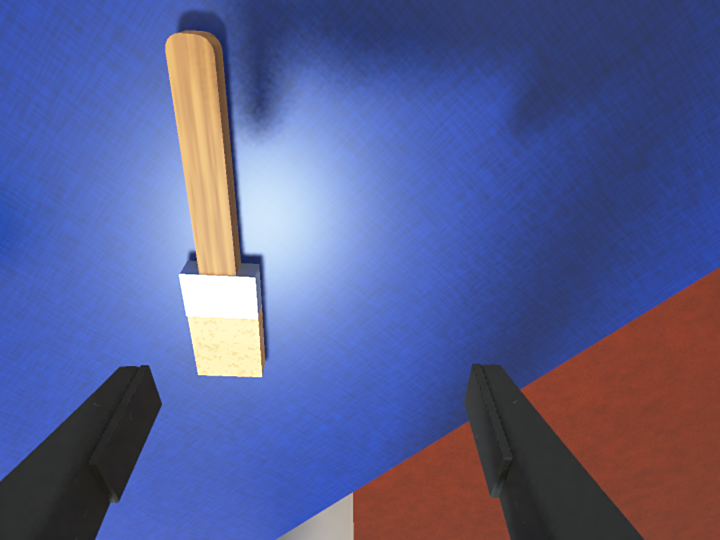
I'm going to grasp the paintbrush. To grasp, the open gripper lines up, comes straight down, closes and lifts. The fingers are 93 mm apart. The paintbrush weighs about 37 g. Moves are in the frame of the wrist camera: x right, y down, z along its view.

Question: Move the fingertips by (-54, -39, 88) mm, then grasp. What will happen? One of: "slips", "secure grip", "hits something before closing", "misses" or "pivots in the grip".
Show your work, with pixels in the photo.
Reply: Open fingertips: (129, 260) and (316, 260)
Their height above the table: 6 mm
Way in: clear.
The fingers overlap it by 7 mm from their tips.
Width at the pads: 36 mm
Once gripped, the pads press on it head-on.
Weight: about 37 g
Center of mass: (219, 262), 1 mm horizontally from the middle of where it's gripped
The pads can hold that.
Answer: secure grip

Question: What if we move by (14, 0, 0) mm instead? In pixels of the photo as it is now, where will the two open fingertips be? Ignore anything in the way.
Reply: (203, 384) and (513, 382)

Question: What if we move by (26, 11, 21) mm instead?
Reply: (259, 400) and (525, 398)
